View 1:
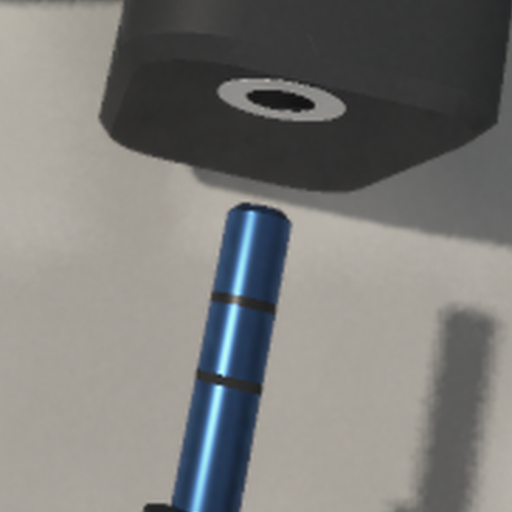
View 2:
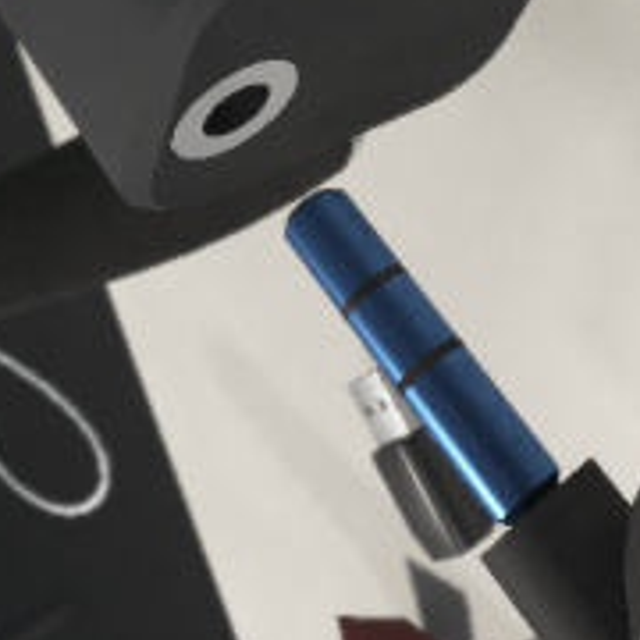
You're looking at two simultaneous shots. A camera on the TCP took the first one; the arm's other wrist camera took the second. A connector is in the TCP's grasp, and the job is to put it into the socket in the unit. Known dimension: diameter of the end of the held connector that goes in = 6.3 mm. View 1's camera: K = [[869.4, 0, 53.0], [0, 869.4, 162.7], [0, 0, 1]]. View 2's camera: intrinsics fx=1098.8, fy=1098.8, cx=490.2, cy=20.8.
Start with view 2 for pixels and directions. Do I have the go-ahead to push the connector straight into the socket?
Yes. It's lined up and straight, so slide it straight in.
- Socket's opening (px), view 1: (280, 100)
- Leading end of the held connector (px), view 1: (261, 208)
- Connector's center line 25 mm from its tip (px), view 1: (212, 466)
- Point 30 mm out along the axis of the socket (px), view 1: (225, 399)
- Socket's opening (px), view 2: (237, 110)
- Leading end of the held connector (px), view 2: (308, 205)
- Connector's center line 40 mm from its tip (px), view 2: (625, 623)
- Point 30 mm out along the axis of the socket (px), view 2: (442, 386)
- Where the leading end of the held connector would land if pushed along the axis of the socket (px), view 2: (237, 109)
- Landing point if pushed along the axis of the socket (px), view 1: (280, 100)
